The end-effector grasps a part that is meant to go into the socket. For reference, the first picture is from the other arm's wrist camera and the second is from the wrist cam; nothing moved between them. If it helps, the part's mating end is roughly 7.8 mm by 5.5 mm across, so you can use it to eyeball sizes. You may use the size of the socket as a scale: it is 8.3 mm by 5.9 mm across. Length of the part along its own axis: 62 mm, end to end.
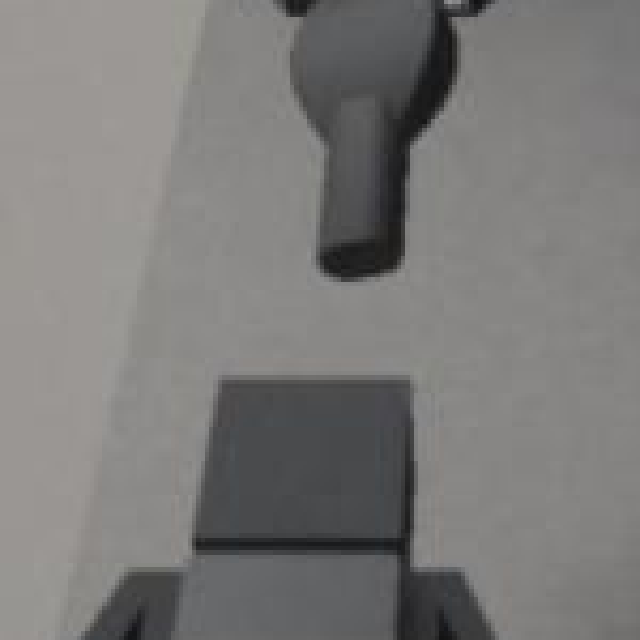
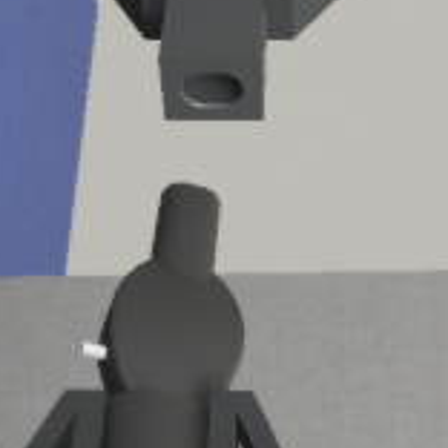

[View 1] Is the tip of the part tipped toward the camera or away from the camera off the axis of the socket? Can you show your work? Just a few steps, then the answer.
Tip at [359, 260]
30 mm back along its center line: [378, 14]
If it were straight, that would be at [380, 50]
The difference has a component of 37.7 px toward the camera
At about 8.09 px/mm, that's 37.7 / 8.09 = 4.7 mm
Its back end leans asin(4.7 / 30) = 9° that way, so its tip points away from the camera
Final answer: away
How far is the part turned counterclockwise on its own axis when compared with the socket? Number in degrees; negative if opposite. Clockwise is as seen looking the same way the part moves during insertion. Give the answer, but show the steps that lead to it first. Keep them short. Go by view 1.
Across its tip, its midline runs from [318, 269] to [401, 252]
Matched to the socket, that would run from [314, 260] to [404, 260]
So it's rolled about 19° clockwise
Final answer: -19
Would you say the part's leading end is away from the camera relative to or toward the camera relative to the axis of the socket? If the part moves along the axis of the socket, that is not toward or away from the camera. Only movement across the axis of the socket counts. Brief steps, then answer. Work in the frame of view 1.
View 1: tip at [359, 260], socket at [320, 429]
View 2: tip at [190, 200], socket at [211, 90]
Let g be the gap along the axis, d the offset away from view 1's camera, and s the offset to the right in view 1
s ≈ 1.7 mm
In view 1 it looks 14.4 mm out along the axis: 0.77 g - 0.64 d + 0.01 s = 14.4
In view 2 it looks 14.2 mm out along the axis: 0.68 g + 0.71 d + 0.18 s = 14.2
Solving: g = 19.5 mm, d = 0.9 mm
Final answer: away
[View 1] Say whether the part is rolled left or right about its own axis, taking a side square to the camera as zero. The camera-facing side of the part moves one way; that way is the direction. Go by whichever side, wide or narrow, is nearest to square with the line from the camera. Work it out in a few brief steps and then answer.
Across its tip, its midline runs from [318, 269] to [401, 252]
Square to the camera, that would run from [314, 257] to [404, 263]
So it's rolled about 25° left
Final answer: left
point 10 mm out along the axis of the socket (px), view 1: [331, 333]
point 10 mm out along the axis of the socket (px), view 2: [207, 141]
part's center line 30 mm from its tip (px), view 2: [166, 380]
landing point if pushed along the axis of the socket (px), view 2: [201, 96]
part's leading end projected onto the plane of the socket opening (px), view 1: [341, 438]
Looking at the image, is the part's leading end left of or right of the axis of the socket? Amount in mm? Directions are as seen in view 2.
left, 1.4 mm
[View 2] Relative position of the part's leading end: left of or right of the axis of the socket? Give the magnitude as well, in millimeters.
left, 1.4 mm
